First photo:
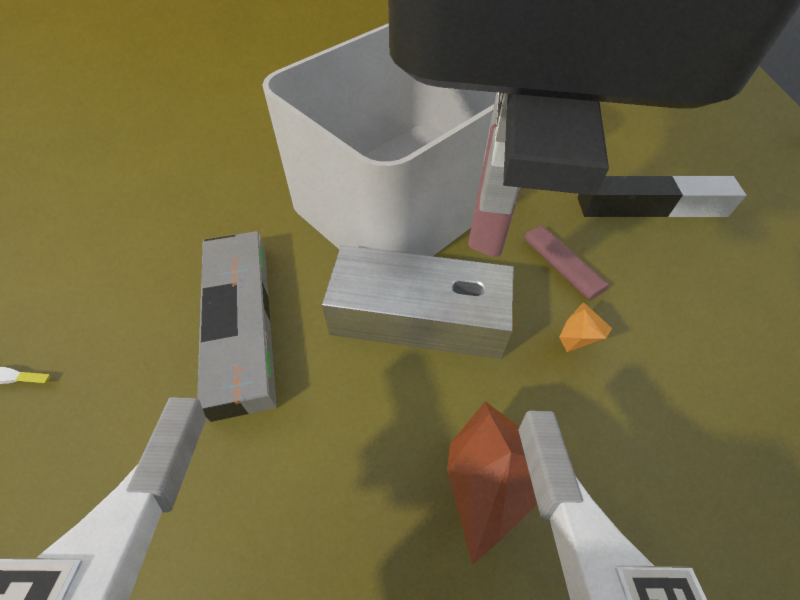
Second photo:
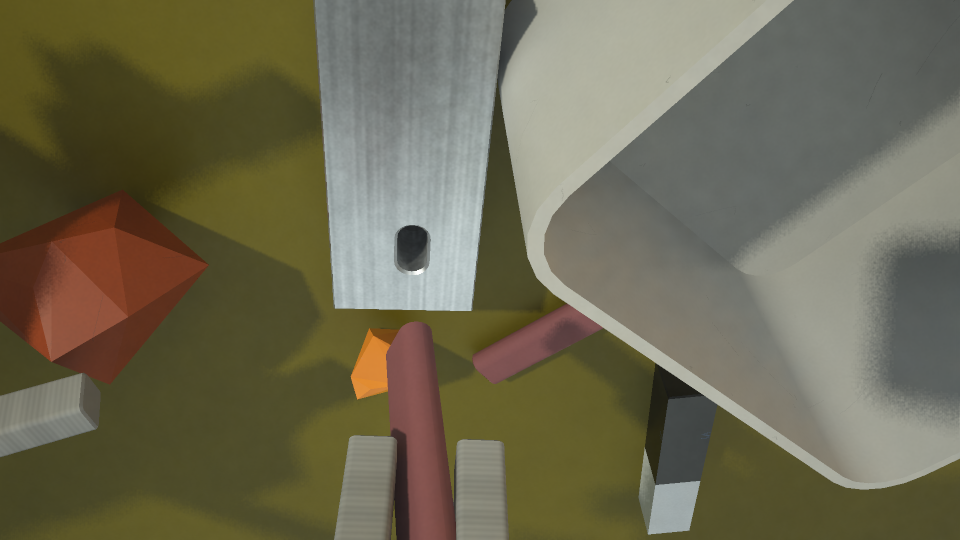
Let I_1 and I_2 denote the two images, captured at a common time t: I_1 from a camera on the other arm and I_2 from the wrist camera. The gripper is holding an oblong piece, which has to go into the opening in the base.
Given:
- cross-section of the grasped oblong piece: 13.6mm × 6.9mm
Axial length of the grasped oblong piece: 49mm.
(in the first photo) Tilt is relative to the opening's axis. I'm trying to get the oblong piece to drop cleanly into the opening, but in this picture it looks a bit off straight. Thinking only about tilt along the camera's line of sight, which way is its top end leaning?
Away from the camera

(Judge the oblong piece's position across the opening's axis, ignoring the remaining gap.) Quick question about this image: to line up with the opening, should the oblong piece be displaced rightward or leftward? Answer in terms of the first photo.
It should be displaced leftward.

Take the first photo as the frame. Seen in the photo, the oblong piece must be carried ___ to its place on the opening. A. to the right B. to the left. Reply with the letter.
B

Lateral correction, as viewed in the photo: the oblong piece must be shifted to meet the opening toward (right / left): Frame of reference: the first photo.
Left

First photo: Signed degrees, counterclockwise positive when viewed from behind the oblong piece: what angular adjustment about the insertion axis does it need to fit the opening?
+22

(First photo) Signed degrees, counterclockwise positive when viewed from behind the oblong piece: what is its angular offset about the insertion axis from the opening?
-22

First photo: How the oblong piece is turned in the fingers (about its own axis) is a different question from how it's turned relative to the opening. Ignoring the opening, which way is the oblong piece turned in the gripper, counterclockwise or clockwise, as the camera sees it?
It's turned clockwise in the gripper.

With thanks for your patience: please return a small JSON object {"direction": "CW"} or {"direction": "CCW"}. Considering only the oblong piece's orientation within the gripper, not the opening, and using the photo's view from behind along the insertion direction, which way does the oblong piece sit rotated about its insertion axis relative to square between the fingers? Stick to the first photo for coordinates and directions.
{"direction": "CW"}
